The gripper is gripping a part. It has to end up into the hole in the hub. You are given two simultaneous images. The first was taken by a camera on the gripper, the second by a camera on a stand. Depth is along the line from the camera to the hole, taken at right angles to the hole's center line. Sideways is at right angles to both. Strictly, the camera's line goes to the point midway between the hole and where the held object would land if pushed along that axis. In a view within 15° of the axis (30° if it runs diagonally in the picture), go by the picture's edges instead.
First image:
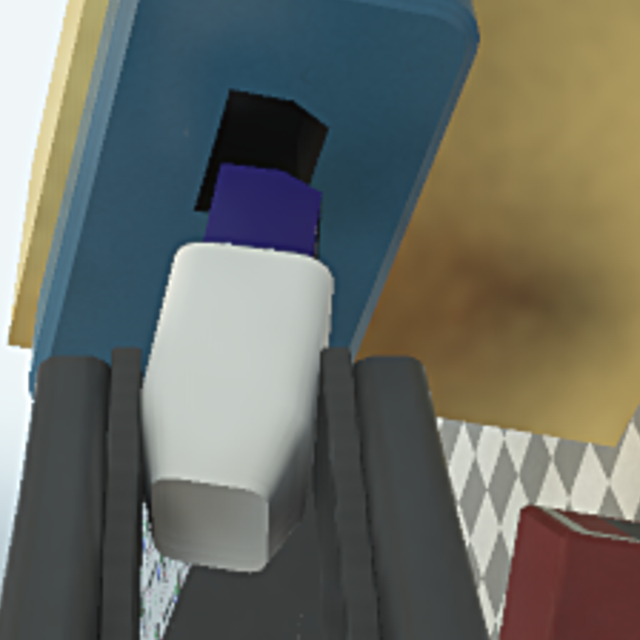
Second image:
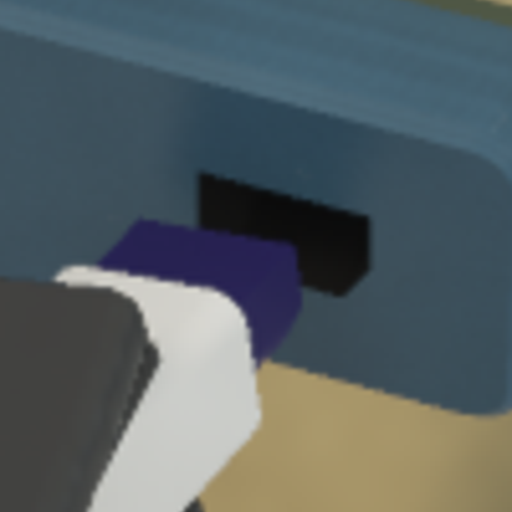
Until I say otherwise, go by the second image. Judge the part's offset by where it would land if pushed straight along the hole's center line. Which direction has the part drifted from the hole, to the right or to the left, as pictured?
It has drifted to the left.

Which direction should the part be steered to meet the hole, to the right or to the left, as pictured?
It should be steered to the right.

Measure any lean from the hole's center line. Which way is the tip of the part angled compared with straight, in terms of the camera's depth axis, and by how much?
Away from the camera, 5°

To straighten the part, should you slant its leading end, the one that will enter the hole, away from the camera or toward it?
toward

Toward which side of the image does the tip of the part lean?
Right

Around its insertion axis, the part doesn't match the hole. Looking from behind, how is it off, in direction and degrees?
Counter-clockwise by 13°

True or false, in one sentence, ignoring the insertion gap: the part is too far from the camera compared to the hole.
True, it is too far from the camera.

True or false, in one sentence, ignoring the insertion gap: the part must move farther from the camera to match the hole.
False, it must not move farther from the camera.

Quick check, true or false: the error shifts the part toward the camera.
False
